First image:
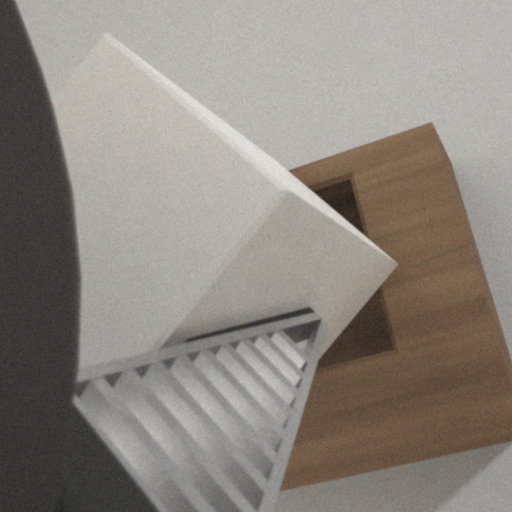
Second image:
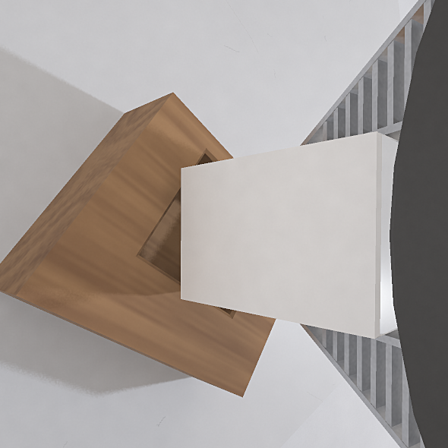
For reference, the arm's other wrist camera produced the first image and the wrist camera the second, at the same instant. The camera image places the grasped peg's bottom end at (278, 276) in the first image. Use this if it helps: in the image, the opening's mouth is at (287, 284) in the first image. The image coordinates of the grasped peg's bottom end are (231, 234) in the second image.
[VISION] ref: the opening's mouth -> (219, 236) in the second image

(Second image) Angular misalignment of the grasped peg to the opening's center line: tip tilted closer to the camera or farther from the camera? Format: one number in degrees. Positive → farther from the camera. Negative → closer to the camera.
0
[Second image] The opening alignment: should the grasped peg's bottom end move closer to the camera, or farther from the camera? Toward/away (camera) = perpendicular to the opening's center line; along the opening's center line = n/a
closer
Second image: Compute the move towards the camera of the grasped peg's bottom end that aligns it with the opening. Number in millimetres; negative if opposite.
0.6
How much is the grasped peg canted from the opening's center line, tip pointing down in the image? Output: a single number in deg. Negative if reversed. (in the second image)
0
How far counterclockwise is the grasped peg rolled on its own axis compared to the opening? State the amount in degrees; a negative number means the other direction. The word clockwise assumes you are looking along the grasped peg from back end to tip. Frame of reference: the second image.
34
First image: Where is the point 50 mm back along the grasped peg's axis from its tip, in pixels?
(146, 231)
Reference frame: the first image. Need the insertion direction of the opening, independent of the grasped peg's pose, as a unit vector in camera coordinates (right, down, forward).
[0.31, 0.23, 0.92]
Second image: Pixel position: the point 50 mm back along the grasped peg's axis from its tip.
(372, 235)
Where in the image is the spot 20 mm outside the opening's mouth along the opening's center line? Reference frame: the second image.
(264, 236)
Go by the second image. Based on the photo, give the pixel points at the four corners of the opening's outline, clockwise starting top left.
(206, 152), (275, 223), (231, 315), (140, 255)
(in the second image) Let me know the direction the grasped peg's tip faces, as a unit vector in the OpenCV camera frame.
[-0.78, -0.02, 0.63]
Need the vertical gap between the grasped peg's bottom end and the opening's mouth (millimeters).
4.7 mm
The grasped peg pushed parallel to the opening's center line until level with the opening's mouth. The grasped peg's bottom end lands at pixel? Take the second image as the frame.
(221, 234)
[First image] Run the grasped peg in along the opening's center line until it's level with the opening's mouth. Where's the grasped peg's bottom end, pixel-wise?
(286, 279)
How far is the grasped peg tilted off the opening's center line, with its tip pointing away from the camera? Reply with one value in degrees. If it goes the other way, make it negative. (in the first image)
0
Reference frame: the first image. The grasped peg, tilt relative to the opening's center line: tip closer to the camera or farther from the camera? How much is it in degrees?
0°
